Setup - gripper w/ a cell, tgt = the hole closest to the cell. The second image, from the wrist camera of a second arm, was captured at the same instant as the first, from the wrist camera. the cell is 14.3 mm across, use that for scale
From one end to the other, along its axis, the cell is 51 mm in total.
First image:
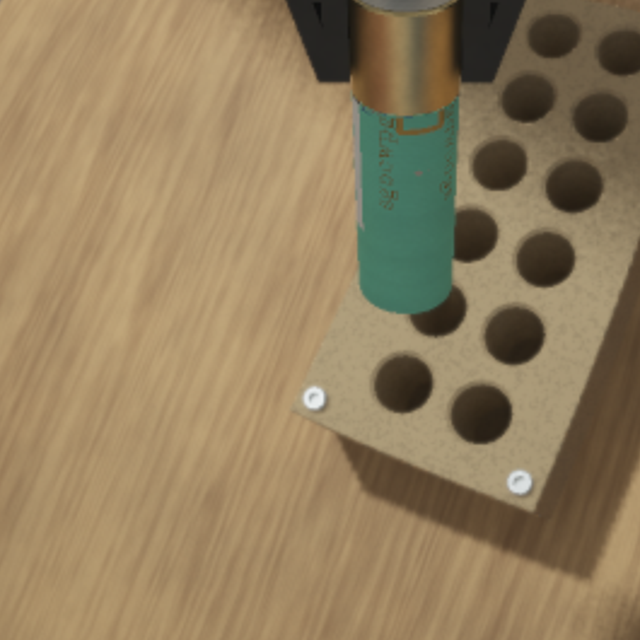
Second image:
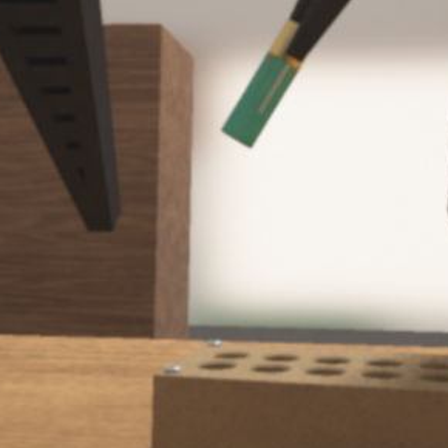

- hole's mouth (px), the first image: (480, 413)
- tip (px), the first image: (405, 283)
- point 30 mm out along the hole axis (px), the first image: (455, 390)
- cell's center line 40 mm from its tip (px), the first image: (405, 57)
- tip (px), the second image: (235, 140)
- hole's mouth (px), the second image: (216, 365)
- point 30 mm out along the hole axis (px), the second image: (217, 286)
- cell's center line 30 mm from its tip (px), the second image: (275, 73)
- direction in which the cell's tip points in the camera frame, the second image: [-0.52, 0.85, 0.05]
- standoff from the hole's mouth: 86.9 mm
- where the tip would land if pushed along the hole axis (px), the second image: (232, 366)
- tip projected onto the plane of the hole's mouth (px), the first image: (497, 390)
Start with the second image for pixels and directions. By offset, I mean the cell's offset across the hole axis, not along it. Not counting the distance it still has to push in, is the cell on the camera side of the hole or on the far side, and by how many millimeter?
On the camera side, 3.1 mm.
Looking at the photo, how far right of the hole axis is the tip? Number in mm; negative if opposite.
6.0
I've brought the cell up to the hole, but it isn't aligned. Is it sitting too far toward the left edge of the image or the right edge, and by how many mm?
The right edge, 6.0 mm
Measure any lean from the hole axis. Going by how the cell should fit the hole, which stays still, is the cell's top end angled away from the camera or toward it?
The top end is angled 9.3 degrees toward the camera.
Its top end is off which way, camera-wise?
Toward the camera.
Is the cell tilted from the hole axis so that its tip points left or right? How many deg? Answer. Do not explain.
left, 30.0 deg
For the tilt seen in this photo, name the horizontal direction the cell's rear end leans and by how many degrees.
Right, 30.0°
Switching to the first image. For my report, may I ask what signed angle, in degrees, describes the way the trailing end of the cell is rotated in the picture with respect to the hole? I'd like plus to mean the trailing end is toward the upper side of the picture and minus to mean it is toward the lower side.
+28.1°
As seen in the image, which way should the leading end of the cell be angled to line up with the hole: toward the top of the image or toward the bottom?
top
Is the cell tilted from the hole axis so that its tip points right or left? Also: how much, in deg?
left, 12.7 deg
